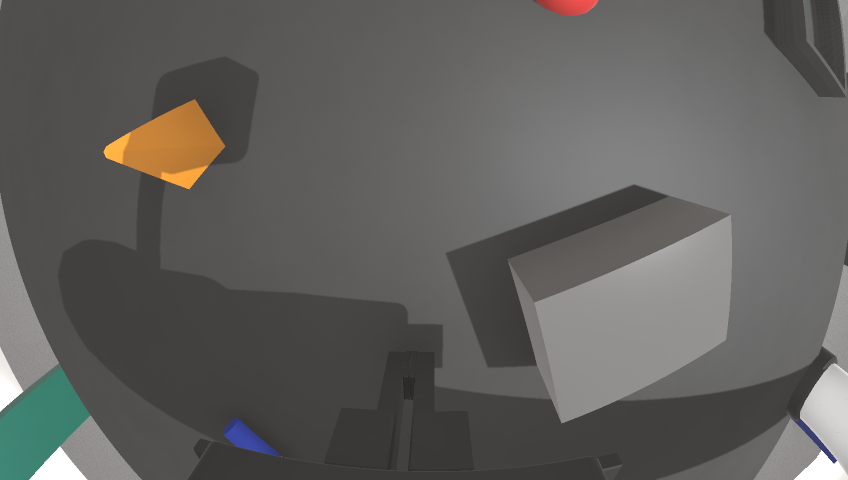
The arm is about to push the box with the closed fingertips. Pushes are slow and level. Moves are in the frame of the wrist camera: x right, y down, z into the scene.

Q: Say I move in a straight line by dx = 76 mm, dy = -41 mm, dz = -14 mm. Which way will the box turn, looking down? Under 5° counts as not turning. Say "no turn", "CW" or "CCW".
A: CW
